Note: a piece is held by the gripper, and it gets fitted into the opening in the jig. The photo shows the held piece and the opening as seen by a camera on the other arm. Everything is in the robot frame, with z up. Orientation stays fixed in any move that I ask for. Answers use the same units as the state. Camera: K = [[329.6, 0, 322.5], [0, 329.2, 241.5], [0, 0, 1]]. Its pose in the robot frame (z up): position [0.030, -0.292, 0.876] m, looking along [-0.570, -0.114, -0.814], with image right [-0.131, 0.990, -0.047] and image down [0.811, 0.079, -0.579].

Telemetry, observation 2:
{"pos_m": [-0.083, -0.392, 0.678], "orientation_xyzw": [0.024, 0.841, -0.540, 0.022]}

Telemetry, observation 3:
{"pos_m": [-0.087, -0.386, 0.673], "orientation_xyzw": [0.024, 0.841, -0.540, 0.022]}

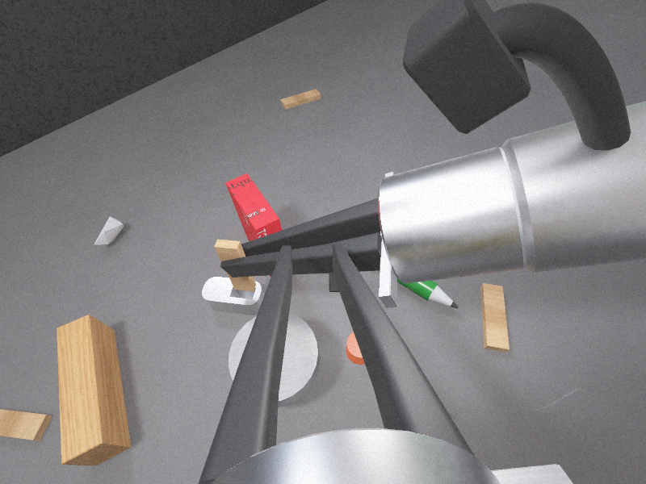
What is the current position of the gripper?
[-0.087, -0.386, 0.673]

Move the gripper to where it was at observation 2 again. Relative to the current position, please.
[0.004, -0.006, 0.005]

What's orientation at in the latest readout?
[0.024, 0.841, -0.540, 0.022]

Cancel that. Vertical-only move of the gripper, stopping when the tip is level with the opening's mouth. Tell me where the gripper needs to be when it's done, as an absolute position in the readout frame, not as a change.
[-0.087, -0.386, 0.661]
